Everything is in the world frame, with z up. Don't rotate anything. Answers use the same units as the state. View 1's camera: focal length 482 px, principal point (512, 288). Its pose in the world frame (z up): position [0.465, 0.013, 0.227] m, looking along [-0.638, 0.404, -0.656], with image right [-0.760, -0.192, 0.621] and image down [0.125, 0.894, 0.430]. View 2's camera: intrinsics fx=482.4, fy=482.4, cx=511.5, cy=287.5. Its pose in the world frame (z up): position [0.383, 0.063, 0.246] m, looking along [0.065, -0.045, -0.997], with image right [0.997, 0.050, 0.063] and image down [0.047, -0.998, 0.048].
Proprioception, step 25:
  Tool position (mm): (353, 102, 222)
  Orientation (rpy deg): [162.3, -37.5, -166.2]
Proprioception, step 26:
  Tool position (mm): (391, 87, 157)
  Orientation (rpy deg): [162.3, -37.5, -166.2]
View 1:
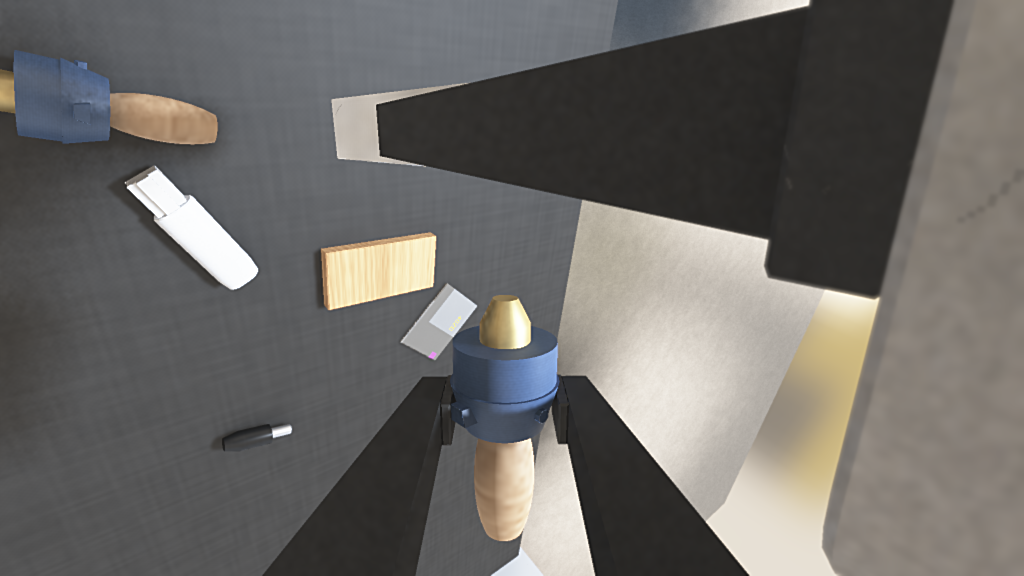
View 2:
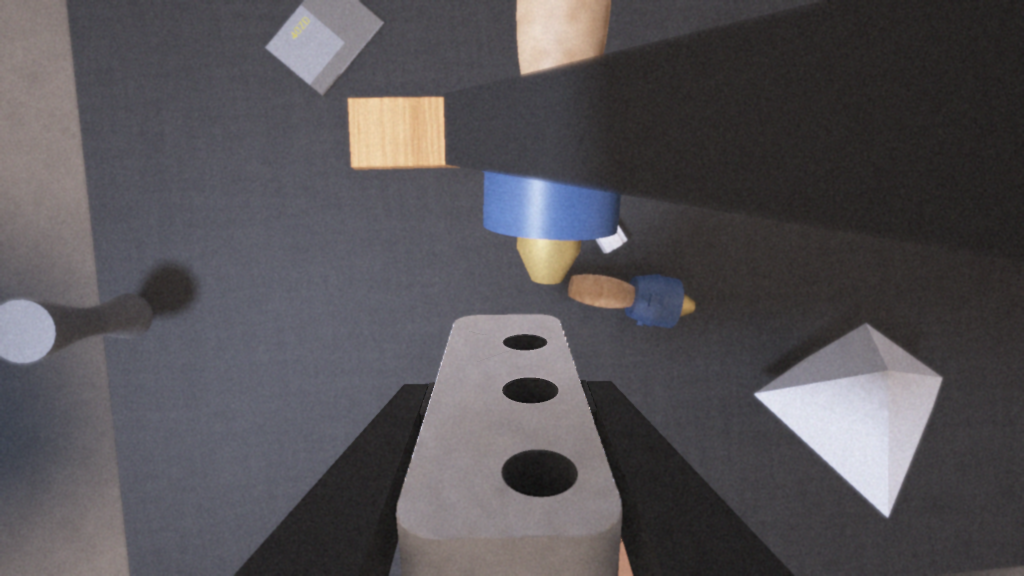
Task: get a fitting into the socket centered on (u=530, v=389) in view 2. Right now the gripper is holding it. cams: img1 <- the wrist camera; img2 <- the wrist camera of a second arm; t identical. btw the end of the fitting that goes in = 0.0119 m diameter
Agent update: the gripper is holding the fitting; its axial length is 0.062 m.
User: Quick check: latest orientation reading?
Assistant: [162.3, -37.5, -166.2]

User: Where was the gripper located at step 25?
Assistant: (353, 102, 222)

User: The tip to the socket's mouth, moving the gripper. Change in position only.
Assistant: (0, -26, -18)
